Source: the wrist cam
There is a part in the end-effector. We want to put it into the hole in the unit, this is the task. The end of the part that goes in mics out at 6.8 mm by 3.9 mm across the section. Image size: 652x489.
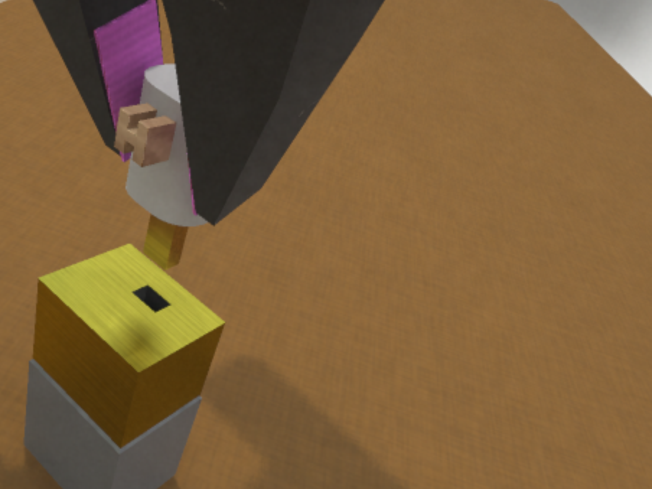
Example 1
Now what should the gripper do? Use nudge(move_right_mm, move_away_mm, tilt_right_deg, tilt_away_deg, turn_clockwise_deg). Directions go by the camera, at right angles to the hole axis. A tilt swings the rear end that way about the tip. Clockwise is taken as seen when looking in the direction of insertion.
nudge(0.0, 0.0, 0, 0, 0)
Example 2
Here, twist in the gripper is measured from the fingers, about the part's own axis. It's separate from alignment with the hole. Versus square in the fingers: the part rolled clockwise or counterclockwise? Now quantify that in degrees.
0°
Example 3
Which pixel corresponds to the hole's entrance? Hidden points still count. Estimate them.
(151, 298)
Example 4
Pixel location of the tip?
(160, 258)
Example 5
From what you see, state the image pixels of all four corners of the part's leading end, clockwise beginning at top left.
(142, 252), (156, 247), (178, 264), (164, 271)
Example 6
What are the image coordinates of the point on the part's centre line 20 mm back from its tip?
(180, 175)
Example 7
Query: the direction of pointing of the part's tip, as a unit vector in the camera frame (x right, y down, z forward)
[-0.26, 0.74, 0.62]
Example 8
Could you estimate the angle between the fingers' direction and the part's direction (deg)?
22°
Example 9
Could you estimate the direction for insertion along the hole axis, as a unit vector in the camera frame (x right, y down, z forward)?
[-0.26, 0.74, 0.62]
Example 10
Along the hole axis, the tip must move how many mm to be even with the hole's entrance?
11 mm
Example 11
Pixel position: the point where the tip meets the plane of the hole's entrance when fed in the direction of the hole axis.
(151, 298)
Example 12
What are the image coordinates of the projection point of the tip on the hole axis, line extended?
(160, 258)
